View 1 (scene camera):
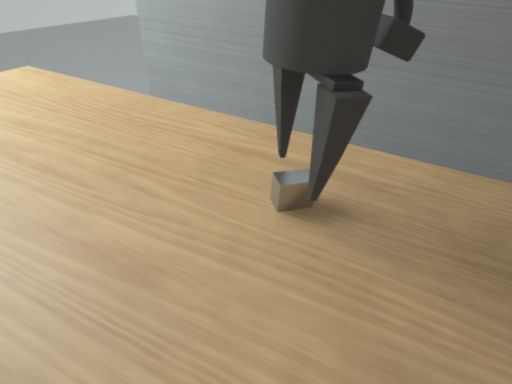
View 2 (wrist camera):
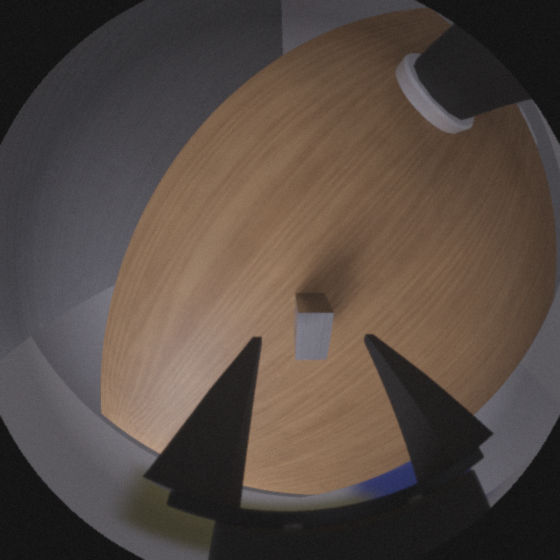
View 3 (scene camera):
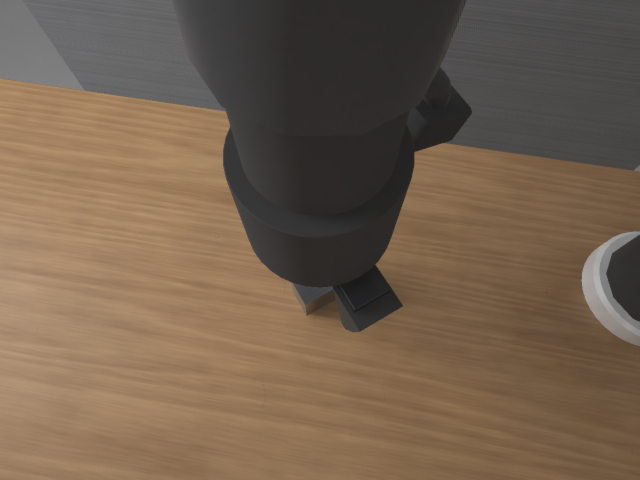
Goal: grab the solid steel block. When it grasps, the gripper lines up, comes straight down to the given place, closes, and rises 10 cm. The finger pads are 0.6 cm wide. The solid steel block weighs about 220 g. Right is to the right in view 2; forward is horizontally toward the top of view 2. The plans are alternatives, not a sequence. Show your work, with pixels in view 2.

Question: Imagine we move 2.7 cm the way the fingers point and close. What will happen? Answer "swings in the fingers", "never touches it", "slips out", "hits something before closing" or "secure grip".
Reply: Open fingertips: (265, 319) and (352, 318)
Their height above the table: 0.6 cm
Way in: clear.
The fingers overlap it by 2.6 cm from their tips.
Width at the pads: 2.1 cm
Once gripped, the pads press on it head-on.
Weight: about 220 g
Center of mass: (310, 325), 0.0 cm horizontally from the middle of where it's gripped
The pads can hold that.
Answer: secure grip

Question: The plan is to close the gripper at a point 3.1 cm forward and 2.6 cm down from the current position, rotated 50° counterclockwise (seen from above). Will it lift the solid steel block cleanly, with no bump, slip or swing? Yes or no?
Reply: Open fingertips: (281, 314) and (346, 245)
Their height above the table: 0.7 cm
Way in: clear.
The fingers overlap it by 2.5 cm from their tips.
They only catch its edge, so the first finger pushes it aside.
Answer: No

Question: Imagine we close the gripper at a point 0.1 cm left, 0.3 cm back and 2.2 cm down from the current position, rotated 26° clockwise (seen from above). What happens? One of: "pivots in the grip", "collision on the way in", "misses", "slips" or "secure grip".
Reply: Open fingertips: (267, 307) and (345, 340)
Their height above the table: 1.1 cm
Way in: clear.
The fingers overlap it by 2.1 cm from their tips.
Width at the pads: 2.9 cm
Once gripped, the pads press on it about 5° from head-on.
Weight: about 220 g
Center of mass: (310, 325), 0.3 cm horizontally from the middle of where it's gripped
The pads can hold that.
Answer: secure grip

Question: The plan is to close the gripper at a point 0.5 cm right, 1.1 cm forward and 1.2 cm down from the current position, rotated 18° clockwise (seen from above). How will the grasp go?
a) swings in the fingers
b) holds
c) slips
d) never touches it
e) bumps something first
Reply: Open fingertips: (272, 302) and (362, 327)
Their height above the table: 2.1 cm
Way in: clear.
The fingers overlap it by 1.1 cm from their tips.
Width at the pads: 2.3 cm
Once gripped, the pads press on it about 10° from head-on.
Weight: about 220 g
Center of mass: (310, 325), 1.2 cm horizontally from the middle of where it's gripped
The pads can hold that.
Answer: b

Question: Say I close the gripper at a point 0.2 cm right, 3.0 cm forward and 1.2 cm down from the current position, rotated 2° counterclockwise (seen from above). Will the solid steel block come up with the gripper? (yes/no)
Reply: Open fingertips: (265, 290) and (368, 287)
Their height above the table: 2.1 cm
Way in: clear.
Between the pads: nothing. They close 0.7 cm to the side of it.
Answer: no
